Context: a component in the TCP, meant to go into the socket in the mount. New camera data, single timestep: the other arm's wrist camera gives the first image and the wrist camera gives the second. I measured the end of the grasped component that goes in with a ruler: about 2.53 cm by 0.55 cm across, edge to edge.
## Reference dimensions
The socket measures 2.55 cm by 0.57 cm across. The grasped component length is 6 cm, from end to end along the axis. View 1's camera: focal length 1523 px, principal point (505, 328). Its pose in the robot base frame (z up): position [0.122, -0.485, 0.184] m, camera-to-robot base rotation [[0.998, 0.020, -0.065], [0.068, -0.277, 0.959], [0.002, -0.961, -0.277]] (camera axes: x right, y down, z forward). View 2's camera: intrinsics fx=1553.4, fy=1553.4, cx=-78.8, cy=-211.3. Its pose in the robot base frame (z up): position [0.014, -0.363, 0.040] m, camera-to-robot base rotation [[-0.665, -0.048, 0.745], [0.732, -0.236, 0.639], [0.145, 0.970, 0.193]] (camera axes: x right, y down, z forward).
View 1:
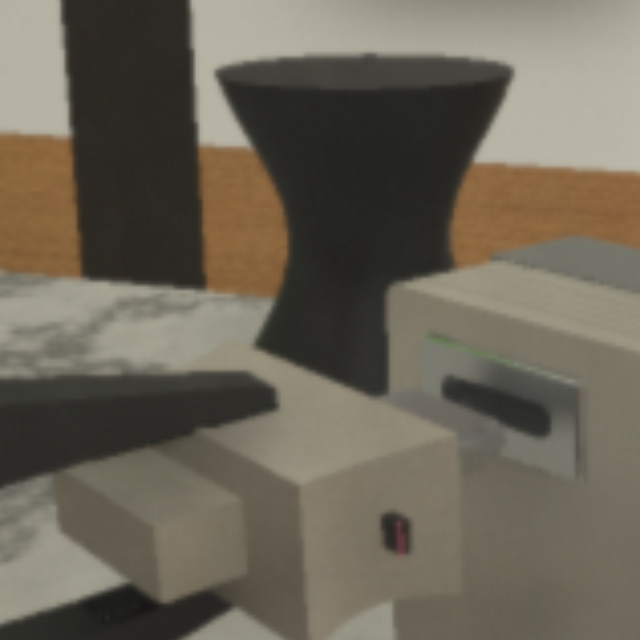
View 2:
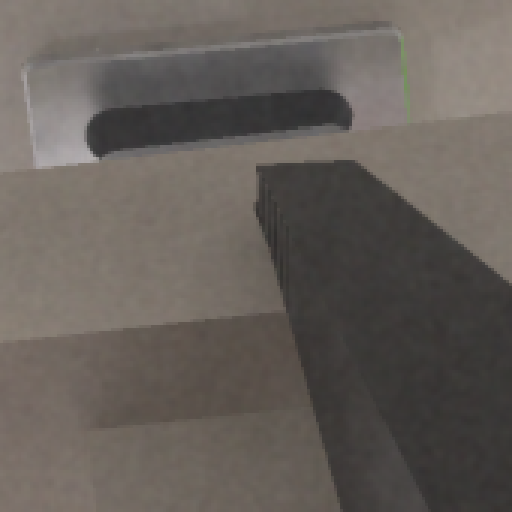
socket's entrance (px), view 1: (494, 406)
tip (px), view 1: (456, 419)
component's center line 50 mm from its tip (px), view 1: (170, 508)
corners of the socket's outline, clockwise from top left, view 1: (441, 372), (550, 407), (550, 442), (442, 404)
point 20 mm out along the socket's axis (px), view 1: (399, 436)
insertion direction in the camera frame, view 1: [0.71, -0.19, 0.67]
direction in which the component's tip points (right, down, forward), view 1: [0.76, -0.21, 0.62]
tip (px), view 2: (225, 164)
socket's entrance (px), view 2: (218, 126)
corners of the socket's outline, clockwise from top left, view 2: (84, 111), (348, 86), (353, 142), (91, 165)
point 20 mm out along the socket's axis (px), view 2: (236, 227)
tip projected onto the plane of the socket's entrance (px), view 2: (217, 125)
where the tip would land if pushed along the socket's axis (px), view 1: (494, 406)
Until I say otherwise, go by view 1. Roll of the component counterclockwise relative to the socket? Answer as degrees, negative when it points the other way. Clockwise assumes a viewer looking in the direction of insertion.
0.0
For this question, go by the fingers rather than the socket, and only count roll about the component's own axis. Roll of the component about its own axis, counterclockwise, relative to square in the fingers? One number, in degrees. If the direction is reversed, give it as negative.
4.1
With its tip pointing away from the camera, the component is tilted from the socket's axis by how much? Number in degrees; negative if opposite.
-4.3
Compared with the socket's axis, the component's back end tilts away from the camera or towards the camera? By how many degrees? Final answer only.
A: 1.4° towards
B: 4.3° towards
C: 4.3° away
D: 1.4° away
C
